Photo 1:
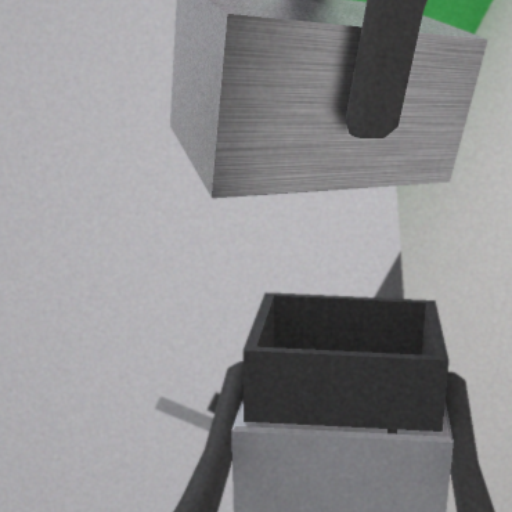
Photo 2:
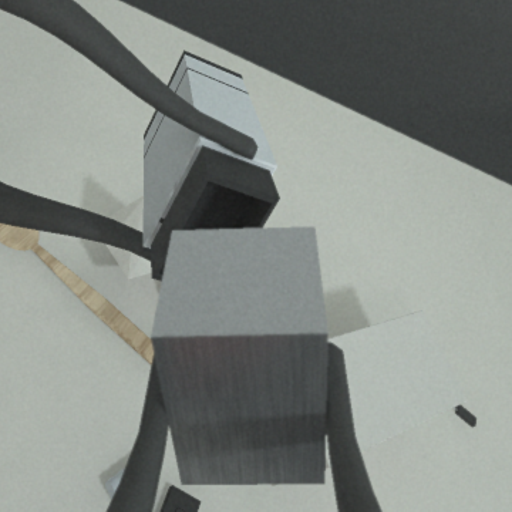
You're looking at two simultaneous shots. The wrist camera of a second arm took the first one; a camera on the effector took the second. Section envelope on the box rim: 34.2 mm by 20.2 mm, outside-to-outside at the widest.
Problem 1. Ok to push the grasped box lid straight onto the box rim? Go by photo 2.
Not yet. Tilt the grasped box lid's tail end 10.6° right and 2.6° closer to the camera, pivoting on its leading end. Twist it 30.7° clockwise, as seen from its tail end. Move the grasped box lid 0.0048 m left and 0.0060 m farther from the camera. Then push it straight on.
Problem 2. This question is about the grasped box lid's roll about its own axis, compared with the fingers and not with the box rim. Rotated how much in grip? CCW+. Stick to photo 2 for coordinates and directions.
+3.0°
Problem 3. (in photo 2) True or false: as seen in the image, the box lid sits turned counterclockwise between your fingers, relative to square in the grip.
True
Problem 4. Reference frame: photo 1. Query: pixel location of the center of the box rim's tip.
(348, 323)
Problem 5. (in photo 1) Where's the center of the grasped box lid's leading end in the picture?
(309, 155)
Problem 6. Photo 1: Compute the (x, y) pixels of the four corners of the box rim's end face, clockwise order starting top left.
(265, 292), (435, 300), (449, 360), (242, 350)
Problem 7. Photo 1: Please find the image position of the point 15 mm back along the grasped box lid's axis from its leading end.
(323, 68)
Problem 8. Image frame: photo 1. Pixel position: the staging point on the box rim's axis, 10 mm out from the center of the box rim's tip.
(350, 273)
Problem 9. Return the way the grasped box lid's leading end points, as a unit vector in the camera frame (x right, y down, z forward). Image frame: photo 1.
[-0.18, 0.91, 0.38]
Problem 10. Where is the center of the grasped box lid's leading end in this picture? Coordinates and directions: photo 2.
(249, 304)
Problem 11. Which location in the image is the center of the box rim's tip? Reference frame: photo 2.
(214, 239)
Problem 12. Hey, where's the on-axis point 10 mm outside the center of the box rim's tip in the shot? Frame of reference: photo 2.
(219, 264)
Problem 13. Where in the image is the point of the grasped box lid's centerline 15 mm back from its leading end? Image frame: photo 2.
(247, 369)
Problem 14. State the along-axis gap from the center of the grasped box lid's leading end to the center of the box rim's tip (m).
0.0311
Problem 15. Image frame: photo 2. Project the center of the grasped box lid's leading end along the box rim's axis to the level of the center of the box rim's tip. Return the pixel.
(229, 216)
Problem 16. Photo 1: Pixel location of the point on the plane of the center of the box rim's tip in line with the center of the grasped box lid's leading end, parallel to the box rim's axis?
(306, 319)
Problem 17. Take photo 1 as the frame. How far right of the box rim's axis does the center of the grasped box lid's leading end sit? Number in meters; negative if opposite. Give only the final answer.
-0.0076
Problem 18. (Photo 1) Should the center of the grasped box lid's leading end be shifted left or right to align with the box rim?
right
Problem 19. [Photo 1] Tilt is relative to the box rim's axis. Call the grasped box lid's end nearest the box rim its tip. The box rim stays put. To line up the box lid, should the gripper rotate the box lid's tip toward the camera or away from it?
Rotate the tip 7.8° toward the camera.
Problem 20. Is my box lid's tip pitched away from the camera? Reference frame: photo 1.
Yes.
